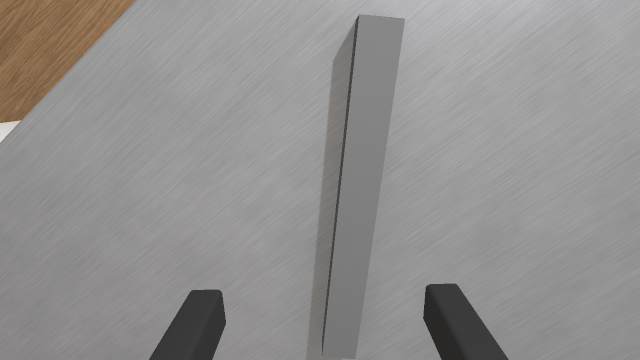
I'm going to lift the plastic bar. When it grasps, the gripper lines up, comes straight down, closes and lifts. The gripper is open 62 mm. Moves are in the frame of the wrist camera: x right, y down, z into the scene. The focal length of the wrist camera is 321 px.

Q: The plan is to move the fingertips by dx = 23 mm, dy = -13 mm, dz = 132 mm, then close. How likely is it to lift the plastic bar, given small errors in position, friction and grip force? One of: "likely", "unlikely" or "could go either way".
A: likely
